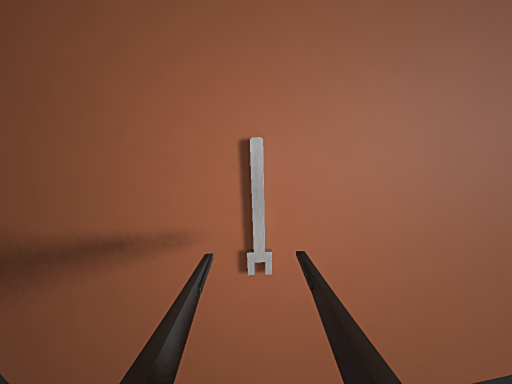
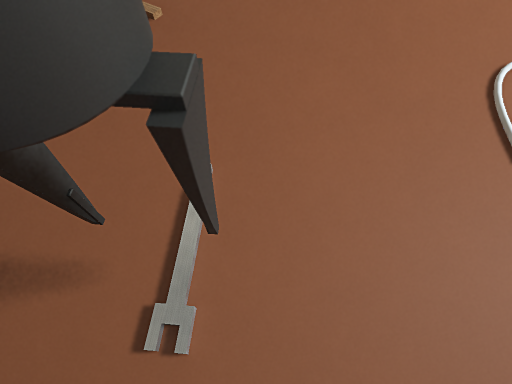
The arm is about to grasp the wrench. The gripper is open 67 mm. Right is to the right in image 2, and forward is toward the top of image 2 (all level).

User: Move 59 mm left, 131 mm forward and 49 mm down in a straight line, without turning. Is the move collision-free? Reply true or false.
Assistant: true
